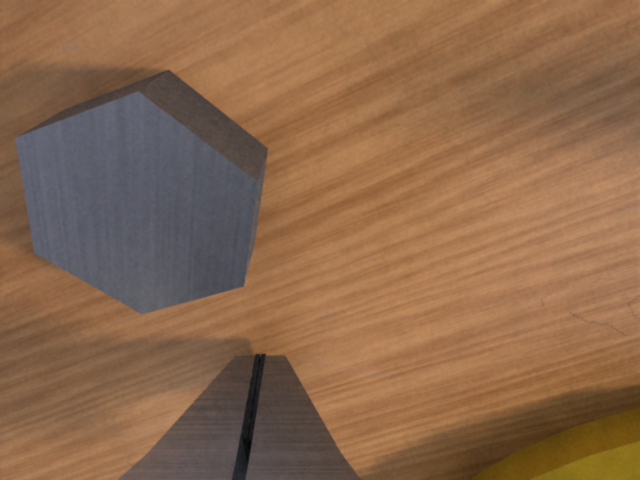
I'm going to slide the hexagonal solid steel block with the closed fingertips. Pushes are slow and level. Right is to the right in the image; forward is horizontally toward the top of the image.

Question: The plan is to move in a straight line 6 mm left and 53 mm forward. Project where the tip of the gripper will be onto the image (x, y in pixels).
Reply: [213, 170]

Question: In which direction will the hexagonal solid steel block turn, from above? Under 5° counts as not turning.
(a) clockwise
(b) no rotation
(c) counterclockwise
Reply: c

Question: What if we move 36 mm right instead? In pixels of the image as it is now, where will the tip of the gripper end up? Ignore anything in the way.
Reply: [412, 376]

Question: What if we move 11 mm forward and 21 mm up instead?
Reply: [246, 424]

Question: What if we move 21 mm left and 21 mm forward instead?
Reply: [161, 308]

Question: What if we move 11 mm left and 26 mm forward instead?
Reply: [205, 289]
